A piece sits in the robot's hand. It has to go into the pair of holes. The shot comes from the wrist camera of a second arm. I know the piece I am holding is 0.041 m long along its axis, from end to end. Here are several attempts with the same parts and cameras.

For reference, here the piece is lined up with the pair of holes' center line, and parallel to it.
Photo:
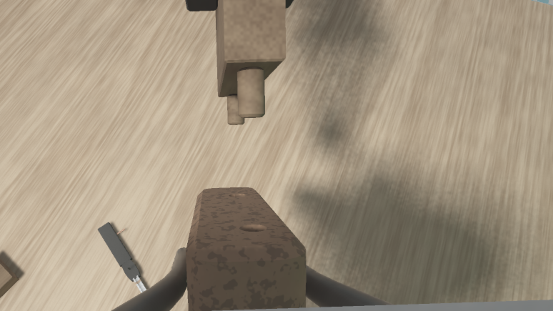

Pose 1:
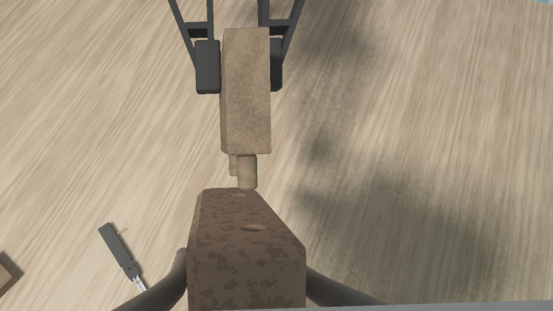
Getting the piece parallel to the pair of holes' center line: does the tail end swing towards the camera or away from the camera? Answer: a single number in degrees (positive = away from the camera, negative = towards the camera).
-1.3

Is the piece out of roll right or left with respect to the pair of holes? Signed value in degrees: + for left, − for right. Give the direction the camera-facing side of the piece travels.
0.0

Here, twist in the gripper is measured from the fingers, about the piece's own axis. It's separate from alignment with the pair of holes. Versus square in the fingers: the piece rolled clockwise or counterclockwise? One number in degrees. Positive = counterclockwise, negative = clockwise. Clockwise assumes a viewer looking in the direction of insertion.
0.0

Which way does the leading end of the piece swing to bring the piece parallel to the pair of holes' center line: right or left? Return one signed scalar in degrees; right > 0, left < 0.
-0.4

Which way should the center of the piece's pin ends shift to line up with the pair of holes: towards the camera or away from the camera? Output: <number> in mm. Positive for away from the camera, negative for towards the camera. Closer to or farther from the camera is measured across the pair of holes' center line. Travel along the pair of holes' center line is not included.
-23

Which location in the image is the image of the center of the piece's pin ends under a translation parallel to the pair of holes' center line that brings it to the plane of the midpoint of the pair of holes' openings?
x=241, y=194

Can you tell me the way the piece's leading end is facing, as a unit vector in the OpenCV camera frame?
[0.04, 0.99, 0.12]

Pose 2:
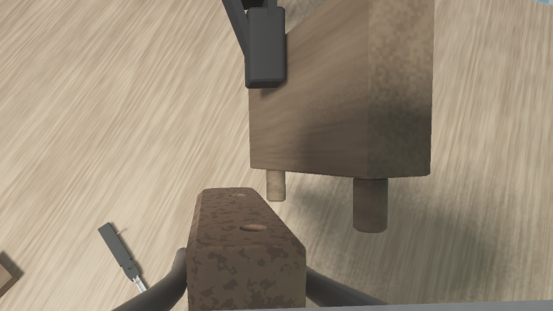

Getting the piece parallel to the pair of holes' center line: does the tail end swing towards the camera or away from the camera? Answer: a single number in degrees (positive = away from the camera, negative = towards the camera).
-2.9

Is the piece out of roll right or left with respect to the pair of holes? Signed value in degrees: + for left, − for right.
-11.6

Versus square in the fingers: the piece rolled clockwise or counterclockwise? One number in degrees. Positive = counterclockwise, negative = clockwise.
+11.6

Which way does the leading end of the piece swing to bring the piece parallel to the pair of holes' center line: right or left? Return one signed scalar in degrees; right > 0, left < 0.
-0.6

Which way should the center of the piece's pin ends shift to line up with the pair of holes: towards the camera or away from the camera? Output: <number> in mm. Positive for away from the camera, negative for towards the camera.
+12

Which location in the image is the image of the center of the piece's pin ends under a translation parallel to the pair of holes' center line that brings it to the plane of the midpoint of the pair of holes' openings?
x=311, y=218

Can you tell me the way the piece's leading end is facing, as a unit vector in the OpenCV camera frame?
[0.03, 0.99, 0.10]

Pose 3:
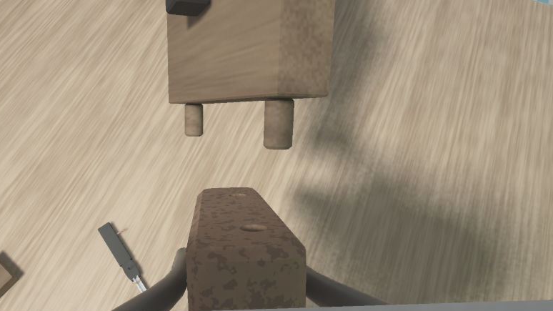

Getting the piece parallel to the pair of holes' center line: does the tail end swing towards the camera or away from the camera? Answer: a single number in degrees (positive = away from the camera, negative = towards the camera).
+3.5

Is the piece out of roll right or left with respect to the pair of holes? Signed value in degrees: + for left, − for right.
-24.8

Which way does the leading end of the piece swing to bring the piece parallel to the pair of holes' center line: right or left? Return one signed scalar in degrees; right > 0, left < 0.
+2.4

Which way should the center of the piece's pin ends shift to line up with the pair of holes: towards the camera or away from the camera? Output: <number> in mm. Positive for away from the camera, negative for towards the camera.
+7

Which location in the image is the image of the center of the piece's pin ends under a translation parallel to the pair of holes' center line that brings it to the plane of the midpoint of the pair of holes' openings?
x=228, y=213

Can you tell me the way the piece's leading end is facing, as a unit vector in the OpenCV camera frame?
[-0.01, 0.98, 0.21]

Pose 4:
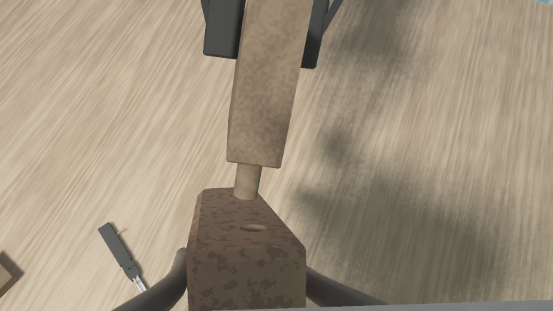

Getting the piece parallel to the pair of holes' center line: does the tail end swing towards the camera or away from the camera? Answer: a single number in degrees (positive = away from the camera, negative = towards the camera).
+10.9

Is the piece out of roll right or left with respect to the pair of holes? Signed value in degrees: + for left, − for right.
+2.7

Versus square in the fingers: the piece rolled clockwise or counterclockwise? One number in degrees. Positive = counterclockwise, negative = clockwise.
+9.5

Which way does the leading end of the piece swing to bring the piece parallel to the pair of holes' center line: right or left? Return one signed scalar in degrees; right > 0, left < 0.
+9.7

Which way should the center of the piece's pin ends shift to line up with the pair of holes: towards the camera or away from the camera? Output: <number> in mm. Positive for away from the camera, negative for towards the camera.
-5

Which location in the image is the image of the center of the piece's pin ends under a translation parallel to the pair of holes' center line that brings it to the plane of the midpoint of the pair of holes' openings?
x=242, y=204

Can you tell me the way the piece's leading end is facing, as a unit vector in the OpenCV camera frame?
[-0.12, 0.93, 0.34]

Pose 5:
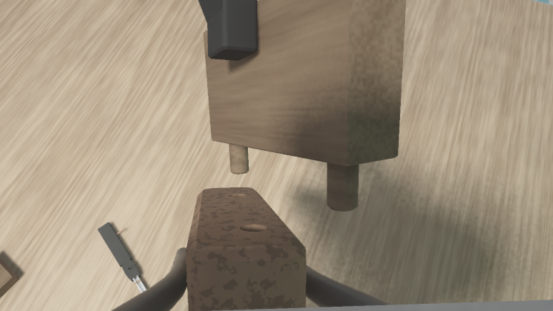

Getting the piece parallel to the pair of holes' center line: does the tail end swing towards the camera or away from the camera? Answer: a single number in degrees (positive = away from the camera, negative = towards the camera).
+6.0

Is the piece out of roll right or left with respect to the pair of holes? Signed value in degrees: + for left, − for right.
-21.7

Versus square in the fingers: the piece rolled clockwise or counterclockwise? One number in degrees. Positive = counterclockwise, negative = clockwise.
+0.2

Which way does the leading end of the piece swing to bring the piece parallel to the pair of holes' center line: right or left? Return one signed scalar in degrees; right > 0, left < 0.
-1.8

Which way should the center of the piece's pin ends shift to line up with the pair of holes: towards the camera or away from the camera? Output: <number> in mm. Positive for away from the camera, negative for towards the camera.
+9

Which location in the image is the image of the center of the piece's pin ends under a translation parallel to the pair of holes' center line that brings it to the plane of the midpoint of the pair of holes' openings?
x=279, y=215

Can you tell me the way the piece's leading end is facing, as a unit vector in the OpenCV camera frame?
[0.08, 0.97, 0.24]

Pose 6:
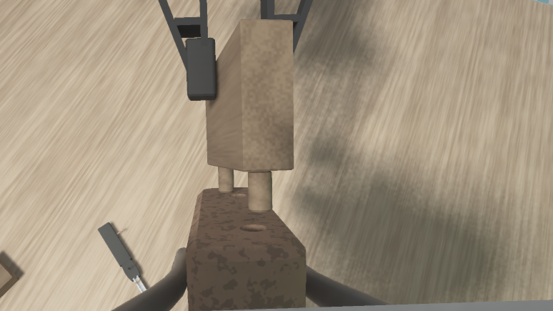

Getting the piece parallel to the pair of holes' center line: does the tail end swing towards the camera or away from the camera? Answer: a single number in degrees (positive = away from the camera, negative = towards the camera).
-2.7

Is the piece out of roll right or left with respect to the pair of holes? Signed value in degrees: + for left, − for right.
-8.1

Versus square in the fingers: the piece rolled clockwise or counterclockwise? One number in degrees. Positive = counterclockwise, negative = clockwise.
+8.1

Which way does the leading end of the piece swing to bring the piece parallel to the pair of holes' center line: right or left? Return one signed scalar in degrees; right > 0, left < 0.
-0.1

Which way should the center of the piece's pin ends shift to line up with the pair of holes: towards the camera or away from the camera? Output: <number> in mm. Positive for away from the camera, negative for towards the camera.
-7

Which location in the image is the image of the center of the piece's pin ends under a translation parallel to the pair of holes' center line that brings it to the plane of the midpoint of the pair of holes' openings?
x=240, y=203

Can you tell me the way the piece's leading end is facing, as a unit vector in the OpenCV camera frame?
[0.03, 0.99, 0.10]

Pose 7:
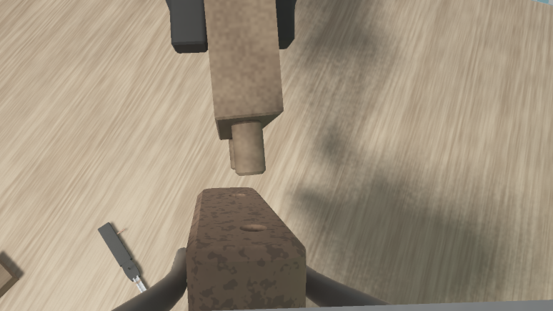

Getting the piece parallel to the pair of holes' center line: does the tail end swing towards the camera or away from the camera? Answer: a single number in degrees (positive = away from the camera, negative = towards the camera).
-3.6

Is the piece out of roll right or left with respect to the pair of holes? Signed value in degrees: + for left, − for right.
+2.0

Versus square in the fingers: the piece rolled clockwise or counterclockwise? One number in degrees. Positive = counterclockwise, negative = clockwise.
-0.1

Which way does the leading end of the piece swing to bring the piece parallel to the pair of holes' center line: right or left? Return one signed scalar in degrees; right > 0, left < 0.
-3.8

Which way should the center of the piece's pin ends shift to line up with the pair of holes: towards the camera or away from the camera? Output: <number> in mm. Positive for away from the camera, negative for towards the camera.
+10

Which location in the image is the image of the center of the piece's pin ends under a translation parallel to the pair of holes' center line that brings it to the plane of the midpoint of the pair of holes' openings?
x=245, y=216

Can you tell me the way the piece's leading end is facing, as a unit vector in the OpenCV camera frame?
[0.09, 0.99, 0.08]
